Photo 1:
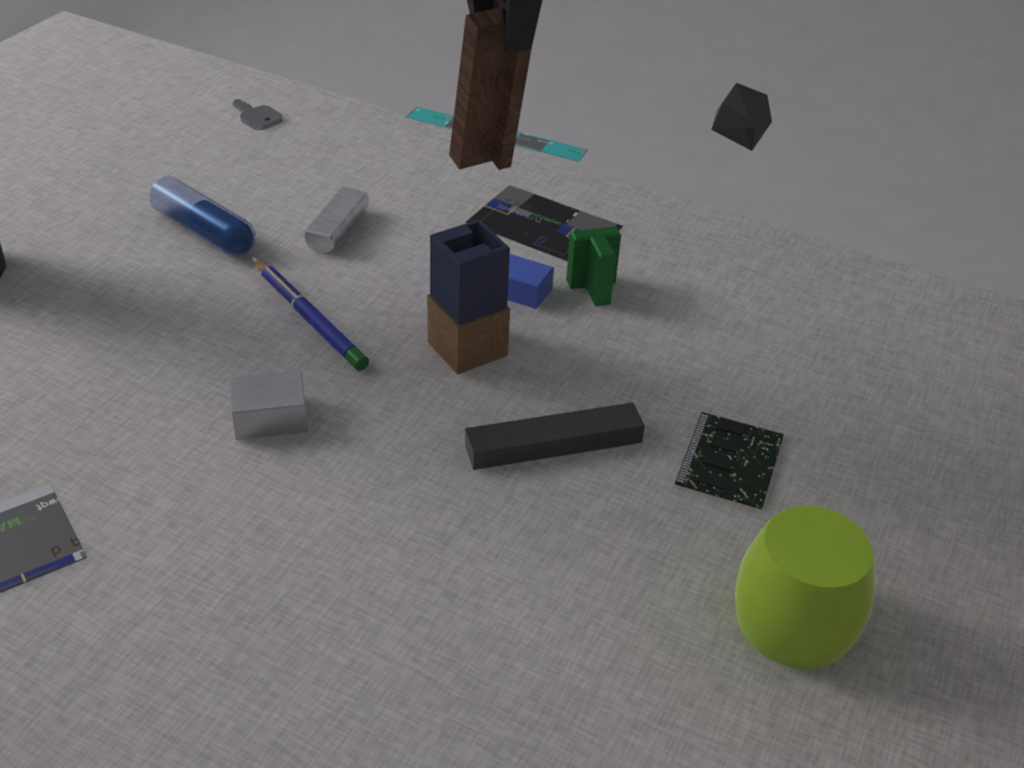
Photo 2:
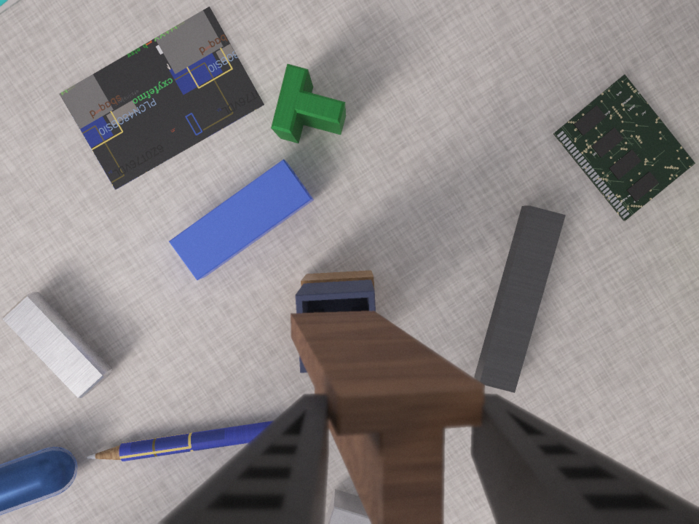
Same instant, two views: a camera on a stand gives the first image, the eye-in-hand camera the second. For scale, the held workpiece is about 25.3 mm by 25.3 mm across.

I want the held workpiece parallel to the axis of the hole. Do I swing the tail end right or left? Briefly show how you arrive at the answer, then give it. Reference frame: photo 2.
Tip at (332, 353)
50 mm back along its center line: (370, 405)
If it were straight, that would be at (325, 406)
The difference has a component of 44.7 px right
At about 4.6 px/mm, that's 44.7 / 4.6 = 9.7 mm
Its tail end leans asin(9.7 / 50) = 11° that way, so its tip points left
Answer: left
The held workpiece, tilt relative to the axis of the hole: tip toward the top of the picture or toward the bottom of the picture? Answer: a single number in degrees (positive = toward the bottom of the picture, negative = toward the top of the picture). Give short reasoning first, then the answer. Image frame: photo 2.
Tip at (332, 353)
50 mm back along its center line: (370, 405)
If it were straight, that would be at (325, 406)
The difference has a component of 0.4 px toward the bottom of the picture
At about 4.51 px/mm, that's 0.4 / 4.51 = 0.1 mm
Its tail end leans asin(0.1 / 50) = 0° that way
Answer: 0
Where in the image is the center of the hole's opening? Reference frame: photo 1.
(469, 240)
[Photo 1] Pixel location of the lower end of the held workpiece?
(476, 157)
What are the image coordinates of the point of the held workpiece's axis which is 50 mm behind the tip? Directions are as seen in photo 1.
(488, 74)
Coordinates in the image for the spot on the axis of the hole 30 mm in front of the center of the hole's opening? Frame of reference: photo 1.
(470, 191)
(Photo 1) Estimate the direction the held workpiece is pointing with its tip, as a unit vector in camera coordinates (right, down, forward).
[-0.13, 0.62, 0.77]
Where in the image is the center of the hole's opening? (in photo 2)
(337, 332)
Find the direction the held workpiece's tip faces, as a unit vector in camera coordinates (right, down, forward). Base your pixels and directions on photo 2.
[-0.19, -0.08, 0.98]
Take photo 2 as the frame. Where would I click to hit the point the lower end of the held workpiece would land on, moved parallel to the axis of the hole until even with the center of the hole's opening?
(336, 324)
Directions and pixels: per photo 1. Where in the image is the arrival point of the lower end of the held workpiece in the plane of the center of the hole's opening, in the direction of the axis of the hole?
(474, 239)
